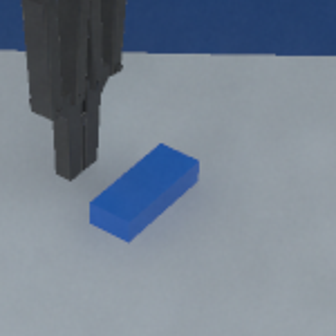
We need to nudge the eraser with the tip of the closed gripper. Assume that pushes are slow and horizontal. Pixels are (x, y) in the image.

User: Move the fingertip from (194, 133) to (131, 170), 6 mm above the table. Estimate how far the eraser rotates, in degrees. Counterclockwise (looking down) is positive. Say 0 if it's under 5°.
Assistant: 23
